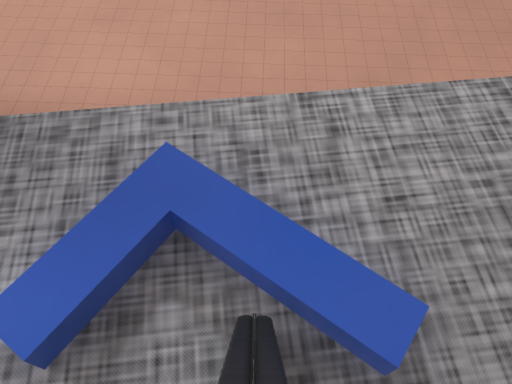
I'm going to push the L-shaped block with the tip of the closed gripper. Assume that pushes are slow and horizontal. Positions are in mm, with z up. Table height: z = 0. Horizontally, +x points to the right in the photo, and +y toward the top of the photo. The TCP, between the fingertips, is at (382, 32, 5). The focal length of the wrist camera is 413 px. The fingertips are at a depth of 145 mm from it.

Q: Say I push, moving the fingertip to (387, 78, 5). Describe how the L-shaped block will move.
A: It slides, and turns counterclockwise by about 30° (seen from above).

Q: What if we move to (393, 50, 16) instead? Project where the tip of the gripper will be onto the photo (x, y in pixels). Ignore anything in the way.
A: (285, 265)

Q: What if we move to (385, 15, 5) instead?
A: (263, 375)

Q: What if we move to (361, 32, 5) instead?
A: (194, 324)

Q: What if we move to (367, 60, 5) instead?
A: (216, 250)
